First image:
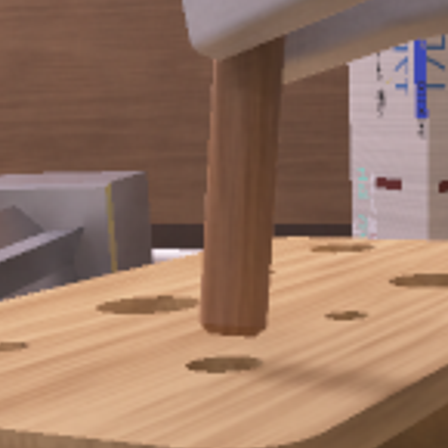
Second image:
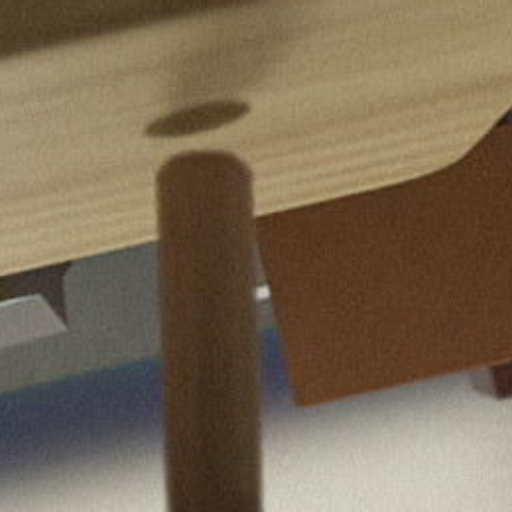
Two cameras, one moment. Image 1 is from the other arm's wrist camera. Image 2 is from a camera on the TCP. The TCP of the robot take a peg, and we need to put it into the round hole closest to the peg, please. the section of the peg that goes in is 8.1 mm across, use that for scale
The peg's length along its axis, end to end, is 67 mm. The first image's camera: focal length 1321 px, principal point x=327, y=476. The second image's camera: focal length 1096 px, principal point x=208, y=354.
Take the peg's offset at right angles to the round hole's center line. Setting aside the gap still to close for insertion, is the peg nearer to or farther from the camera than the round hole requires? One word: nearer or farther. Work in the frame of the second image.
nearer
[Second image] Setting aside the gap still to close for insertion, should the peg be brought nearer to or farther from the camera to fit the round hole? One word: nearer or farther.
farther
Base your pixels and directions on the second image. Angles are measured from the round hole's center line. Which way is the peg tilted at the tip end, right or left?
Right
